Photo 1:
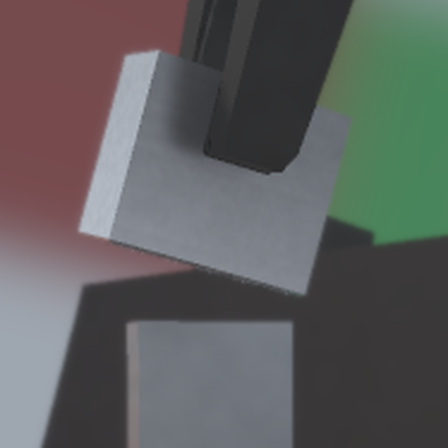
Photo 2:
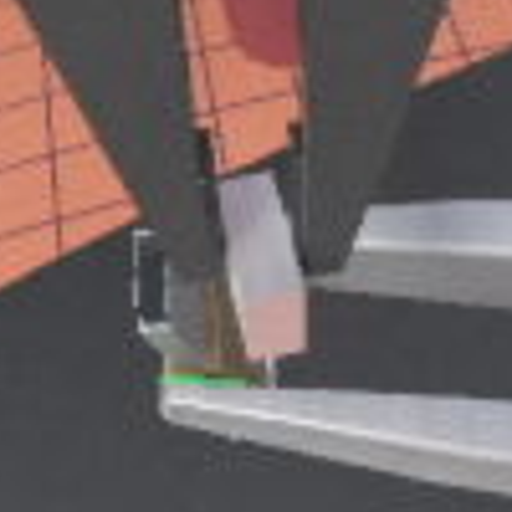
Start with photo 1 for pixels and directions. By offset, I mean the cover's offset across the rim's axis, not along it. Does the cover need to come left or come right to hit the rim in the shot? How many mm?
Right, 1.7 mm

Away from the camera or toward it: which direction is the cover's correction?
Away from the camera.

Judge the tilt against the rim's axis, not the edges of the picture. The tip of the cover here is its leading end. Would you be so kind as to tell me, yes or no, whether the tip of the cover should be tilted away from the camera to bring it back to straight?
No

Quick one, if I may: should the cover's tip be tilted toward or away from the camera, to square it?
Toward

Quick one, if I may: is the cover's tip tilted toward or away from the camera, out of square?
Away

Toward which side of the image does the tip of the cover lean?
Left
